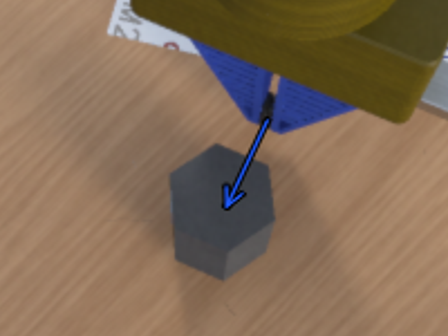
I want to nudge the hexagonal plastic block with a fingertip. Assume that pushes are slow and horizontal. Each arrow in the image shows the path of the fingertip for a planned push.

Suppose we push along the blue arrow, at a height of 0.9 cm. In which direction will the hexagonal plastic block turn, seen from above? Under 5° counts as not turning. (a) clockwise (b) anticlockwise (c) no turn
c
